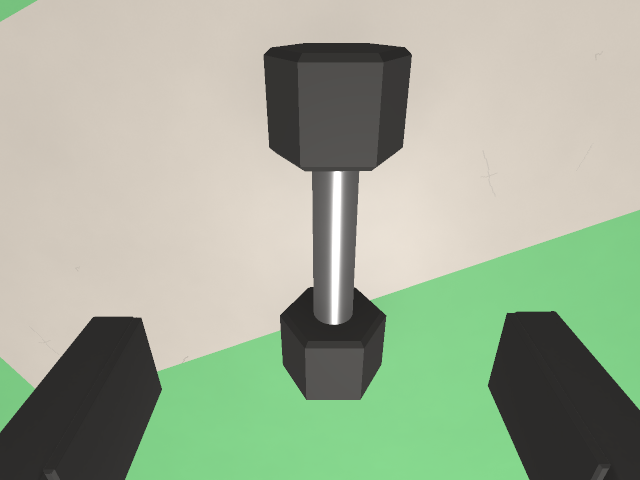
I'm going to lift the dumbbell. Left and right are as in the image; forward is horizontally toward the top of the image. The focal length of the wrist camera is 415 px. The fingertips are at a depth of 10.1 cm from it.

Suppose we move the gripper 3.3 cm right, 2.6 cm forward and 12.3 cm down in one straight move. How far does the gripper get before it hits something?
About 11.2 cm

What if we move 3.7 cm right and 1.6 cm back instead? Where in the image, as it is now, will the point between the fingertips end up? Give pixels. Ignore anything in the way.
[464, 398]

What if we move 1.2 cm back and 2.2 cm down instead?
[323, 327]
